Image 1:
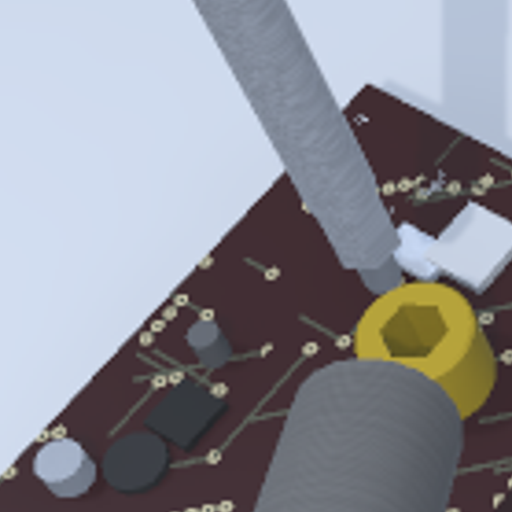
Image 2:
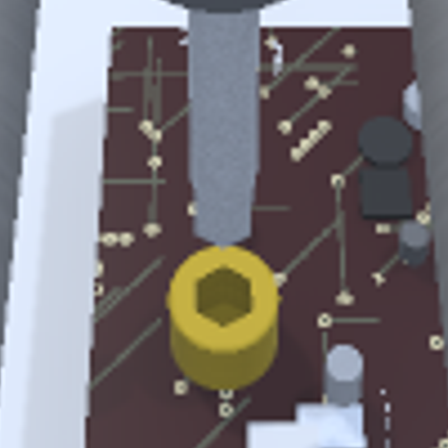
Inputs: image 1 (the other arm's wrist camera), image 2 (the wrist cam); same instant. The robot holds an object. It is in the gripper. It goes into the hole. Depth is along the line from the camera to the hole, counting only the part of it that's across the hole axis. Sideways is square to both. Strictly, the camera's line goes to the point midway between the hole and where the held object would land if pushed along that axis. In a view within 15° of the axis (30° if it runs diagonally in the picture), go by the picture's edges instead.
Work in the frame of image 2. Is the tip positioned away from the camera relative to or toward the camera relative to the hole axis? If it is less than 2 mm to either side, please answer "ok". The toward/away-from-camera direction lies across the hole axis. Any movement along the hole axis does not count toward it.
ok
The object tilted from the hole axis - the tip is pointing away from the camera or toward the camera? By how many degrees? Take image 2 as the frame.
0.1° toward
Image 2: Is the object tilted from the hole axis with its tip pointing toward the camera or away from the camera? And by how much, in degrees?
0.1° toward
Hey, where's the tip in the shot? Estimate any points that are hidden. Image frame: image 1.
(369, 245)
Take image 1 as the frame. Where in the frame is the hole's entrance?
(413, 330)
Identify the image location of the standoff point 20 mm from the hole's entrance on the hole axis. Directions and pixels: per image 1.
(362, 233)
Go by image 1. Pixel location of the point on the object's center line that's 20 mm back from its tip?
(311, 135)
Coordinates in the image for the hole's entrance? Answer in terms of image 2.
(223, 295)
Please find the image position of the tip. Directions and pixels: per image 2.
(223, 221)
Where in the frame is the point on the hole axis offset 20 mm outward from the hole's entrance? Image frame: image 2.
(223, 210)
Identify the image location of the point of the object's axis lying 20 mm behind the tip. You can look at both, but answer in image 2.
(223, 126)
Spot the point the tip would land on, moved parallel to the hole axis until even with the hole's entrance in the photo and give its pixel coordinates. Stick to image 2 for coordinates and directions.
(224, 295)
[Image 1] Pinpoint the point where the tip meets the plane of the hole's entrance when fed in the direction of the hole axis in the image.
(413, 330)
